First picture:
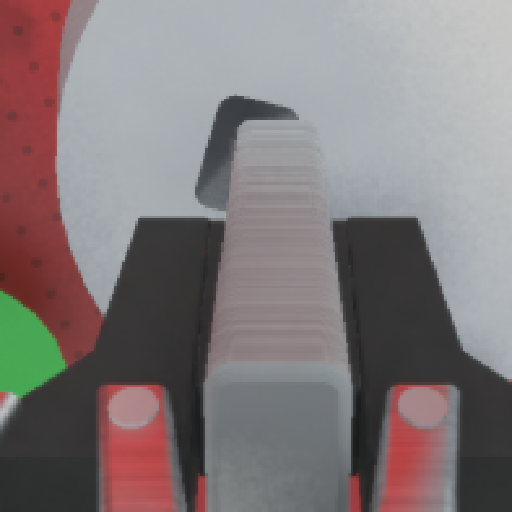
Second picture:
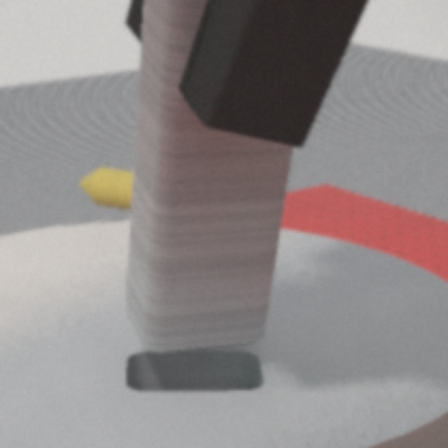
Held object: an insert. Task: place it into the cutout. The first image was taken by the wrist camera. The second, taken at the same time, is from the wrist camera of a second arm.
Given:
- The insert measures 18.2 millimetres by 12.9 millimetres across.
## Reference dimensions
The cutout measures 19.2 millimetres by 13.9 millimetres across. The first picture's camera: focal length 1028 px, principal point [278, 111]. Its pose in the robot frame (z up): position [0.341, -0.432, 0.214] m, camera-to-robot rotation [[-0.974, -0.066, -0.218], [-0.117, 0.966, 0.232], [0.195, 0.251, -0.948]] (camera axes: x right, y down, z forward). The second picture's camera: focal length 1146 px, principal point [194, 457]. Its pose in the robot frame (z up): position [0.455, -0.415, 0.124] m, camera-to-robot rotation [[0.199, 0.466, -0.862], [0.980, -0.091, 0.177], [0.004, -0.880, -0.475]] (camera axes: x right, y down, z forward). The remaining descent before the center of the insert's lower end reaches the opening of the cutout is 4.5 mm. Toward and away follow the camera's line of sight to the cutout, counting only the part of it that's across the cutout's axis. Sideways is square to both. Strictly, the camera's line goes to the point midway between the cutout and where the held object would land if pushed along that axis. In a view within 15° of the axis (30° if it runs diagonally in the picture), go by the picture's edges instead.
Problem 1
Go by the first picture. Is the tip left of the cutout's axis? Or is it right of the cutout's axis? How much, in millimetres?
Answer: 3.0 mm right

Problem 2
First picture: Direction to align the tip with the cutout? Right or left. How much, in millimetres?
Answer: 3.0 mm left
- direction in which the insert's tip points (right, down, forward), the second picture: [-0.09, 0.78, 0.62]
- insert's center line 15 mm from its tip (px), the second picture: [203, 235]
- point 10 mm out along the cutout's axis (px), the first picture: [258, 176]
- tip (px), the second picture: [193, 329]
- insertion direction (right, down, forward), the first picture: [-0.20, -0.25, 0.95]
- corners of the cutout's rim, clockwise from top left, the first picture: [221, 91], [304, 110], [271, 220], [190, 204]

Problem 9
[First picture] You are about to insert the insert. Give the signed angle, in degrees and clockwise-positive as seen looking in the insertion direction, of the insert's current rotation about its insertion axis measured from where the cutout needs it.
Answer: -16.4°
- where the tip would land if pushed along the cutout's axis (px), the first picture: [272, 163]
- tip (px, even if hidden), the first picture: [278, 172]
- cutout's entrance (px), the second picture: [194, 370]
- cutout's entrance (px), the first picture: [247, 157]
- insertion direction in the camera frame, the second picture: [0.00, 0.88, 0.47]
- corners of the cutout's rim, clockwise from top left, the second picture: [126, 352], [257, 350], [266, 390], [125, 392]

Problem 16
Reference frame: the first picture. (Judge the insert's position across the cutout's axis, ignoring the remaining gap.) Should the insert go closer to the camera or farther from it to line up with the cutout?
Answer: Closer

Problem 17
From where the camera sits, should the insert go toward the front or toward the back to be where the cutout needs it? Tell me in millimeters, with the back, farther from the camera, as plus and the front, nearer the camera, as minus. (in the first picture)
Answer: -3.2 mm
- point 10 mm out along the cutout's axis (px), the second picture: [194, 303]
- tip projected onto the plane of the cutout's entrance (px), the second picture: [193, 358]

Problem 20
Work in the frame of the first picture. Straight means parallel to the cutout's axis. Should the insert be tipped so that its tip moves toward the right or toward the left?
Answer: Its tip should move toward the left.

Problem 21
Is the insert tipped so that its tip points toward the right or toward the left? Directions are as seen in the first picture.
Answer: Its tip points toward the right.
